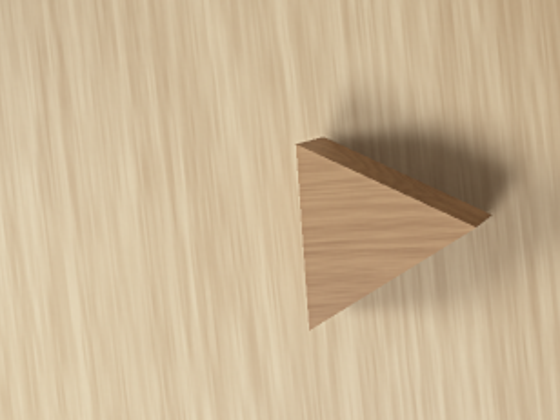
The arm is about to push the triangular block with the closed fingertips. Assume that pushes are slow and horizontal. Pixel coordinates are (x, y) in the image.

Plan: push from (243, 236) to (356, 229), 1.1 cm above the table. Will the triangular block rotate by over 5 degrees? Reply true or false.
false
